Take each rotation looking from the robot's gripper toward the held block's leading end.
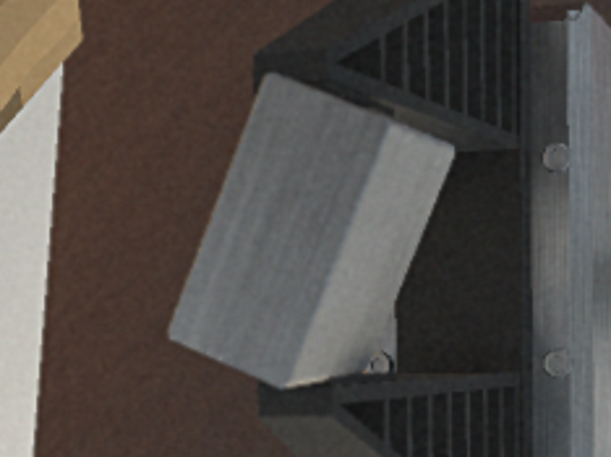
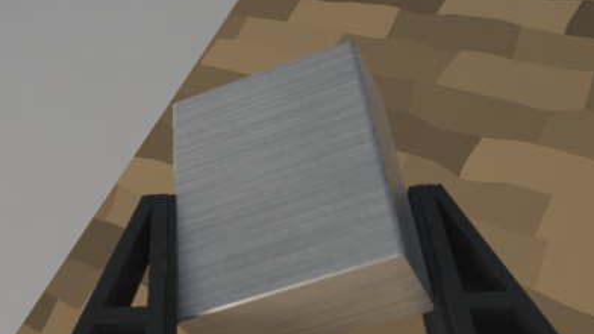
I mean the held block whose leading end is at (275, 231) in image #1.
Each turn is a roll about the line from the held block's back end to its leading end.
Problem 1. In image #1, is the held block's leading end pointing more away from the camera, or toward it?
Toward
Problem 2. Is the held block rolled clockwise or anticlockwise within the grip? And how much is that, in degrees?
23.7° anticlockwise
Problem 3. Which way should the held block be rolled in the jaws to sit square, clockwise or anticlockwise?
Clockwise
